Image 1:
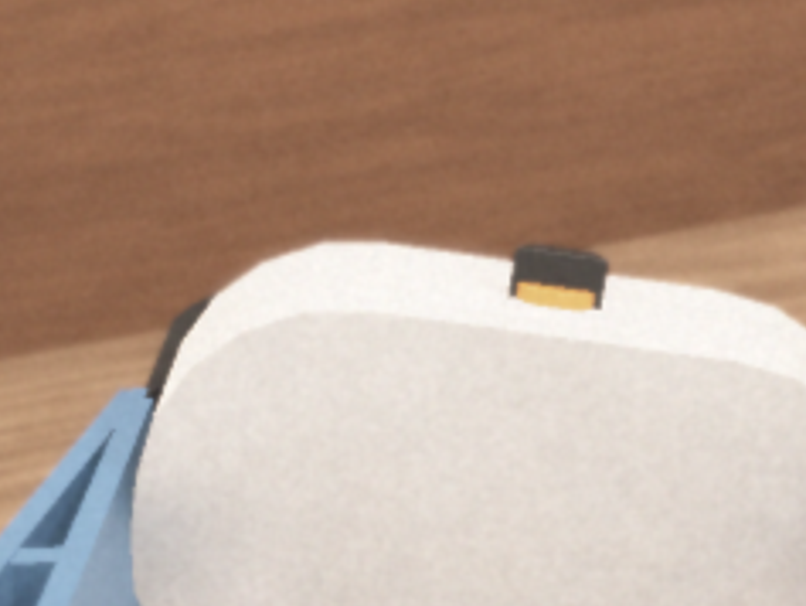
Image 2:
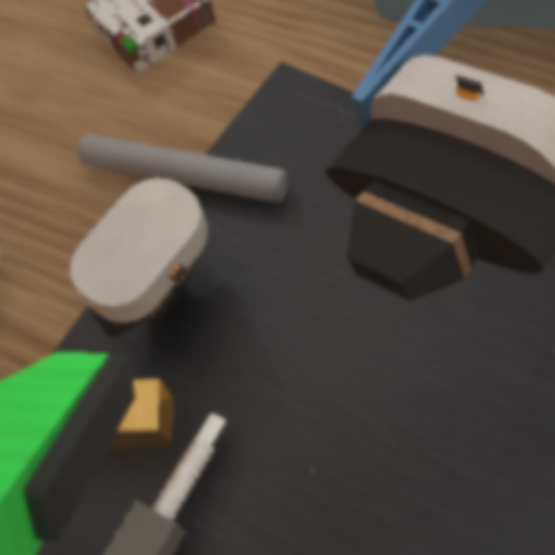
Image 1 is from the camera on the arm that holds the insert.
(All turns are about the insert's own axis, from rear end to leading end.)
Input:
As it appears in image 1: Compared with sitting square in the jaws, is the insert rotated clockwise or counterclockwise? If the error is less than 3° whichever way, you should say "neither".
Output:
Clockwise

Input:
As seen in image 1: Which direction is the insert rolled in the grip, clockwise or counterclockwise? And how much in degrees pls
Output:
11° clockwise

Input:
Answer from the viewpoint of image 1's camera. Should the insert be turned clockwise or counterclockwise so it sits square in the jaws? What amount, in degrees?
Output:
11° counterclockwise

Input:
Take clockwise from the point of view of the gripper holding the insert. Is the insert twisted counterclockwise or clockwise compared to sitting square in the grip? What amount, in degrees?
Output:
11° clockwise

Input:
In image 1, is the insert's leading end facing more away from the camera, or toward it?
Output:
Away
